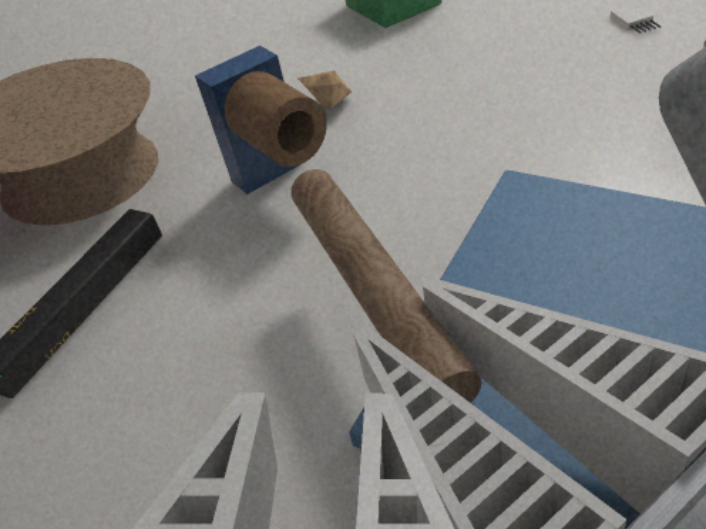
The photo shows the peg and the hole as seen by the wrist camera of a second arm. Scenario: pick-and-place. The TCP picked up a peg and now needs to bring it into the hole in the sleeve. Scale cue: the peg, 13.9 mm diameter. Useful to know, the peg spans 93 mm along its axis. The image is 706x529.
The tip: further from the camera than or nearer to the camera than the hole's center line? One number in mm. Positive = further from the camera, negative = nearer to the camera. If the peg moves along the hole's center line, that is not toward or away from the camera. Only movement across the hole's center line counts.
-7
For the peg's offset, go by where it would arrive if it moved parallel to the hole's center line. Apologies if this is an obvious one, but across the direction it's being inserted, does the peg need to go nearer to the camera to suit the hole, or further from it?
further
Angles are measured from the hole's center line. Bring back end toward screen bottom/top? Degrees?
Toward screen top, 12°
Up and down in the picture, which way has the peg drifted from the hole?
Down
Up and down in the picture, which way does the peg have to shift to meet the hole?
Up
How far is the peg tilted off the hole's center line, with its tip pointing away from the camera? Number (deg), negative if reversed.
10
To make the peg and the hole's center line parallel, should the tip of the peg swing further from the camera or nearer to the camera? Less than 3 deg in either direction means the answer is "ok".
nearer
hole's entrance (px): [297, 132]
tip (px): [312, 189]
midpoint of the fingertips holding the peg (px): [399, 329]
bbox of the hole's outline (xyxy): [278, 111, 315, 153]
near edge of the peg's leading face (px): [296, 178]
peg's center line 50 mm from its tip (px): [377, 283]
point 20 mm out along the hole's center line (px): [332, 155]
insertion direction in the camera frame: [-0.67, -0.51, 0.55]
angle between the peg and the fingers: 15 deg
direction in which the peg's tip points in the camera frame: [-0.45, -0.62, 0.65]
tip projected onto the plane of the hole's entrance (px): [263, 154]
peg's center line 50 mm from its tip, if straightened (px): [419, 265]
